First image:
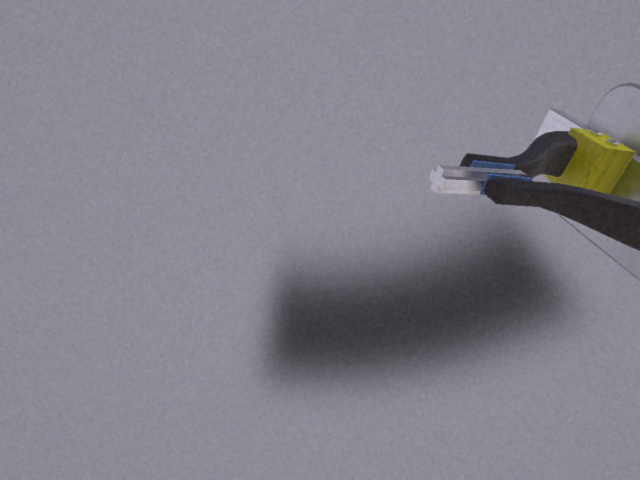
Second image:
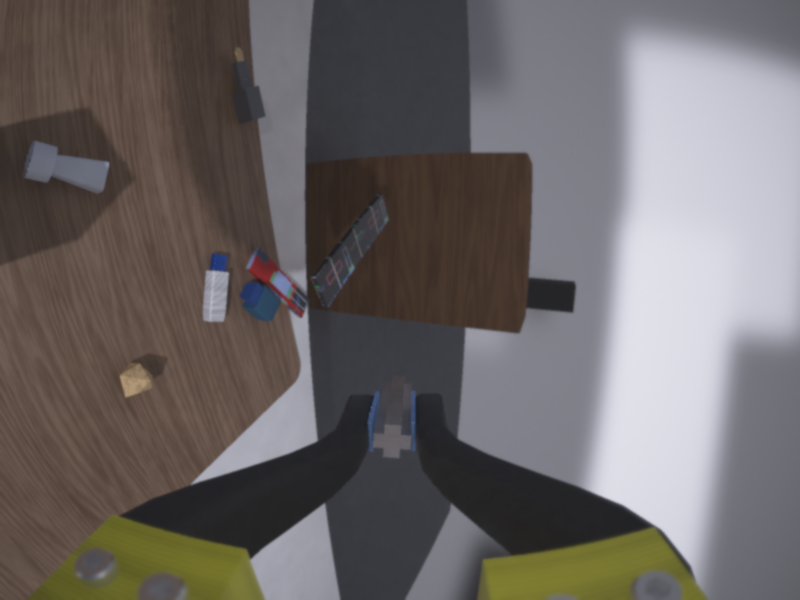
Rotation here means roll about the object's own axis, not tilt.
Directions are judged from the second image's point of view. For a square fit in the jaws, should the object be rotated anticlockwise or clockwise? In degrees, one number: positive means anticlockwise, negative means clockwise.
5
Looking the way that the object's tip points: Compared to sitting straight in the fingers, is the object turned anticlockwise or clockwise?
clockwise
